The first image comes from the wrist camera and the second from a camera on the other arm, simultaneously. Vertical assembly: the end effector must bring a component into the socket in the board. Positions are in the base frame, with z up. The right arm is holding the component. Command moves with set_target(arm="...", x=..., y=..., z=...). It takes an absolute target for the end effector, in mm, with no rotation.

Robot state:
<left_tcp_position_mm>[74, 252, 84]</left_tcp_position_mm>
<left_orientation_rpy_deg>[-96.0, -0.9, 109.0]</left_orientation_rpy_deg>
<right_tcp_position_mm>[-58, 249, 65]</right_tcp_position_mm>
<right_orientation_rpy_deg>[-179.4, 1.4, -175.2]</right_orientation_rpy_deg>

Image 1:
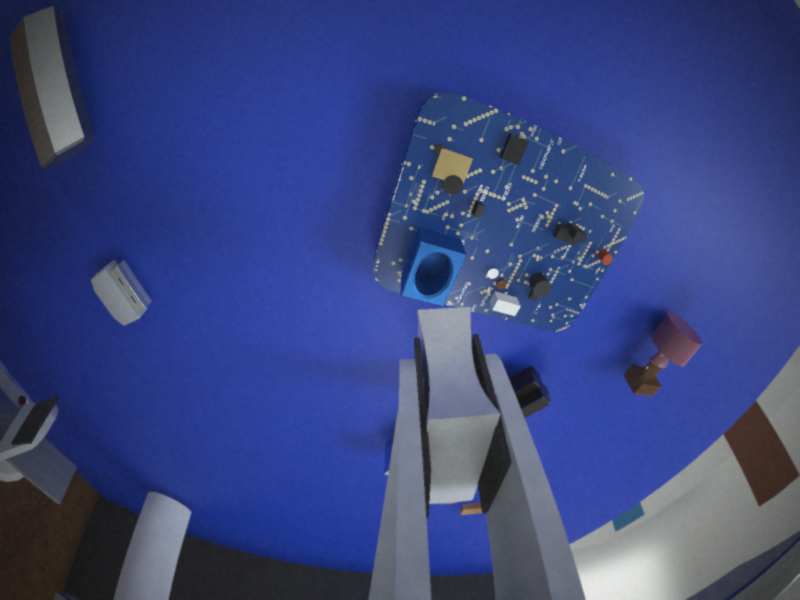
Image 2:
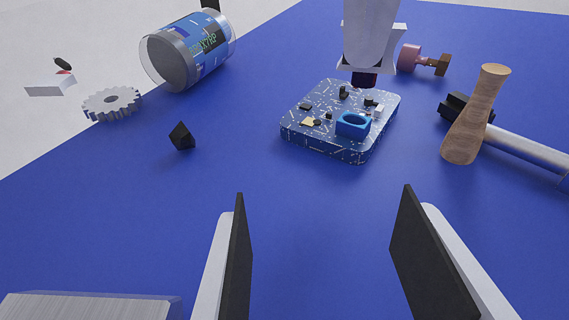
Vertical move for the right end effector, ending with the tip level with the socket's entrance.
set_target(arm="right", x=-58, y=249, z=39)
